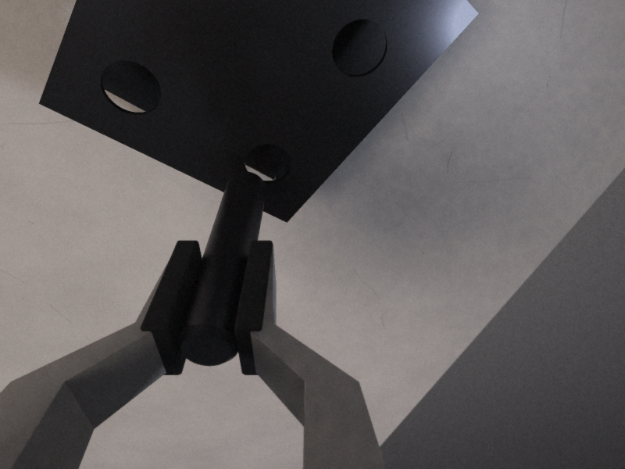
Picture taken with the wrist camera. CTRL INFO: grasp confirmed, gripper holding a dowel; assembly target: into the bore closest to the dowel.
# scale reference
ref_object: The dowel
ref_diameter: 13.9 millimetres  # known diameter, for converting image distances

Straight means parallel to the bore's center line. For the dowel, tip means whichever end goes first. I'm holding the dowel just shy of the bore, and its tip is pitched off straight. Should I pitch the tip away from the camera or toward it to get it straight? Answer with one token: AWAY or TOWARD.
TOWARD
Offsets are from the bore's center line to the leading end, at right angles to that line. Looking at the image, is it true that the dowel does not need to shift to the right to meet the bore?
No
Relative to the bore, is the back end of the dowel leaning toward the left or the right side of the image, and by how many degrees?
Toward the left side, 7 degrees
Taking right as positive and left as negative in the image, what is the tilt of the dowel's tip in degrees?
7°
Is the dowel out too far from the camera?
Yes
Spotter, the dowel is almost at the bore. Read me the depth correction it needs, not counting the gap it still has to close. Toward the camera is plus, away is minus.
+4 mm
